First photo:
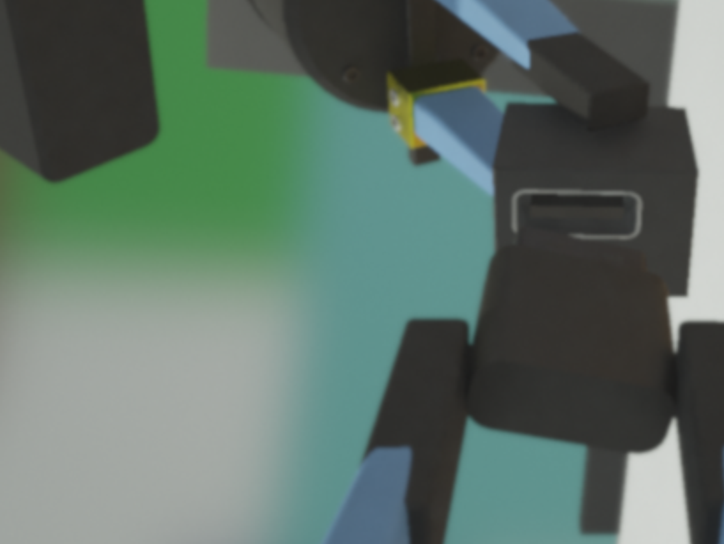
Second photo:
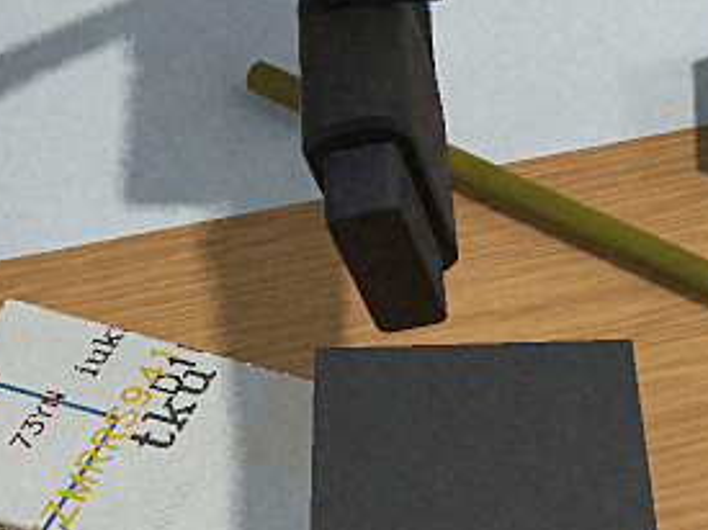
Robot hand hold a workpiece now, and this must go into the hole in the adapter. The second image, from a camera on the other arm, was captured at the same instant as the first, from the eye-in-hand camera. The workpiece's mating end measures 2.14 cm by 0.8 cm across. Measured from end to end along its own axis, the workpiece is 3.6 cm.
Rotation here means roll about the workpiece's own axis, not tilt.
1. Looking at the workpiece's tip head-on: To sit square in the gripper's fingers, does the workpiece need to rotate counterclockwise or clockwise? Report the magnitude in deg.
Clockwise, 13°

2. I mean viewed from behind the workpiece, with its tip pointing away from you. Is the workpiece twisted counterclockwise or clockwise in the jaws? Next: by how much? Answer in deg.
Clockwise, 13°

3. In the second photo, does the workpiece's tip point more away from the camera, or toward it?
Toward

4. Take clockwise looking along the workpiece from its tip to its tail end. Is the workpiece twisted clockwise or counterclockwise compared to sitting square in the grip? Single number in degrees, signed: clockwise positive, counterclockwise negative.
-13

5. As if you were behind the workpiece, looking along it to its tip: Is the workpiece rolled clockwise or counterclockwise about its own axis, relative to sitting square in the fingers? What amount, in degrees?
Clockwise, 13°
